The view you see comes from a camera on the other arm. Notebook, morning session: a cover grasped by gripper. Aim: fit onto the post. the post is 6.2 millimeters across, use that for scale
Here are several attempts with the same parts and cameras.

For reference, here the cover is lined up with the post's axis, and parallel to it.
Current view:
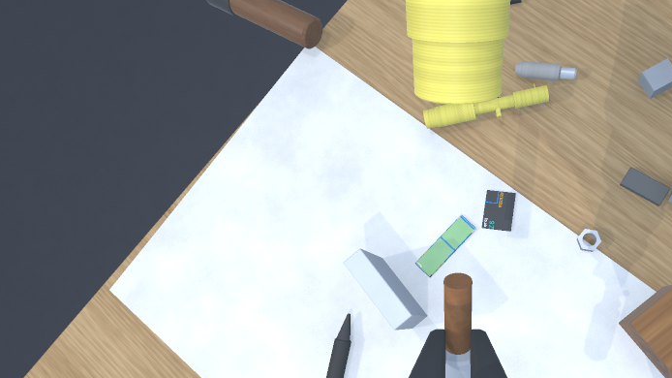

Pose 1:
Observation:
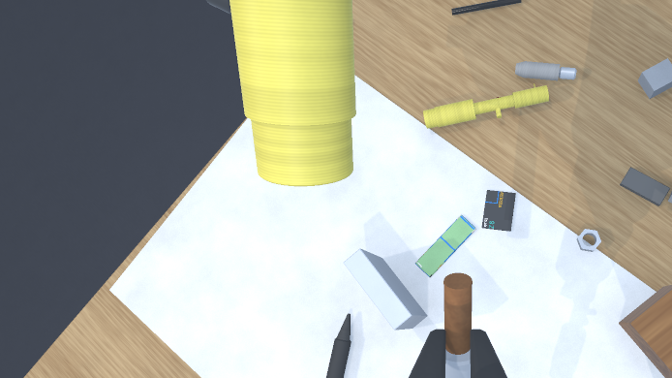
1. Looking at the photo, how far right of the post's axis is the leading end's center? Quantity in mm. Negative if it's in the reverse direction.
-27
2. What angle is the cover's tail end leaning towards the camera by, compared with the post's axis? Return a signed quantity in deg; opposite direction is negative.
-4
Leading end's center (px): [306, 171]
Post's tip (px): [458, 280]
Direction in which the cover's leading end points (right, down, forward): [-0.05, 0.90, 0.44]
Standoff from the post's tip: 30 mm

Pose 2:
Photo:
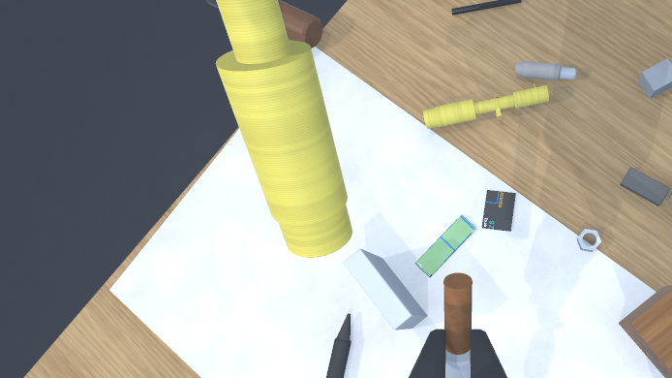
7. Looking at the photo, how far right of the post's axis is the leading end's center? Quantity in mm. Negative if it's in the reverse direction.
-30
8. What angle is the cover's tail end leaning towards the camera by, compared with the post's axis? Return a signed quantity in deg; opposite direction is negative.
7
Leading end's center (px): [320, 237]
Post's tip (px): [458, 280]
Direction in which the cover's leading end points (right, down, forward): [0.07, 0.78, 0.62]
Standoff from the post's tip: 4 mm

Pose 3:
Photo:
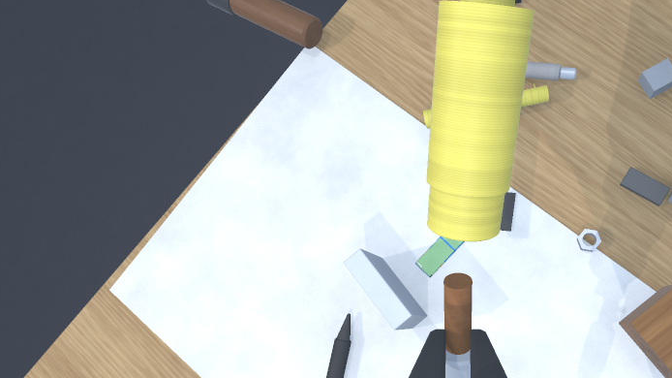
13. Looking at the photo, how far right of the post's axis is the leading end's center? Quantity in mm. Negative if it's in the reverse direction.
1
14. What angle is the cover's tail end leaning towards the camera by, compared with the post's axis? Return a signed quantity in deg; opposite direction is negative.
-8
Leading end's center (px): [463, 227]
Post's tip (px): [458, 280]
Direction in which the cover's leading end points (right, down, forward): [-0.09, 0.92, 0.39]
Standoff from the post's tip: 12 mm

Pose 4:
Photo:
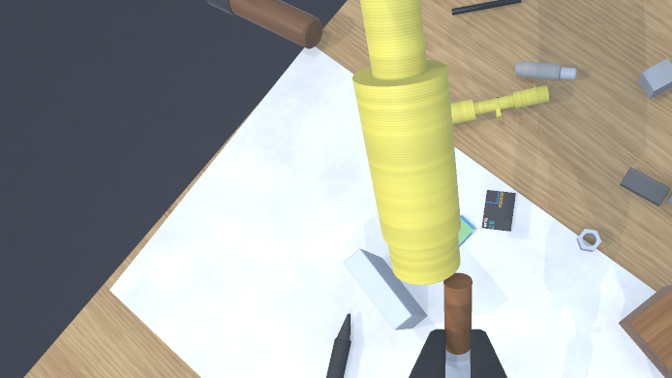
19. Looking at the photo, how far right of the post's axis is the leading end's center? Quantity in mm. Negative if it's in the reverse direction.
-7
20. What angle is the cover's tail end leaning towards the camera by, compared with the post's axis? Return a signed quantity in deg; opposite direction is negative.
3
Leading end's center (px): [426, 264]
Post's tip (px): [458, 280]
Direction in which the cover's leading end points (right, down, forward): [0.08, 0.83, 0.56]
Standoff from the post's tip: 1 mm

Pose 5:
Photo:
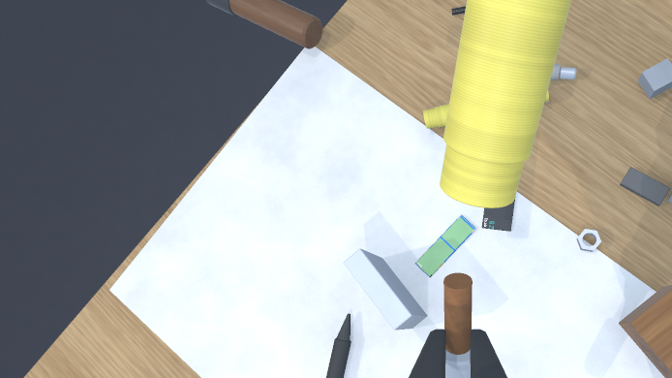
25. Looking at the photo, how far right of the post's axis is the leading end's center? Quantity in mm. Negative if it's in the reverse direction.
4
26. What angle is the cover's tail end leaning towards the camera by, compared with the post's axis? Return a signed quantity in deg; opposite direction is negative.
-1
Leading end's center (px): [477, 191]
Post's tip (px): [458, 280]
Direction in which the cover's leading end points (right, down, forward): [-0.18, 0.85, 0.49]
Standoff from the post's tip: 20 mm
